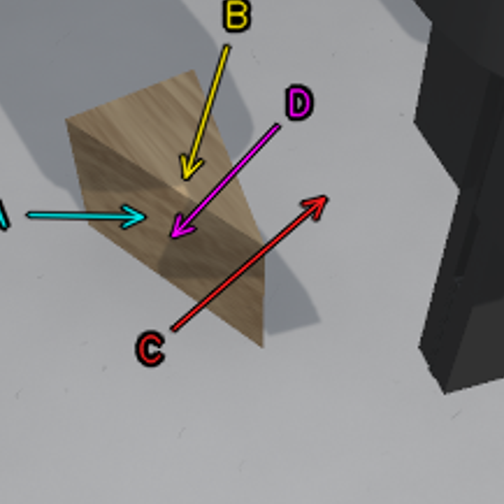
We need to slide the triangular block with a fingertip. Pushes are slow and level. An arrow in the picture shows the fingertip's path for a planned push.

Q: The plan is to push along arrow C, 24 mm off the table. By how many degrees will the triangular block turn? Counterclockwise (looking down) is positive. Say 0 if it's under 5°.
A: 46
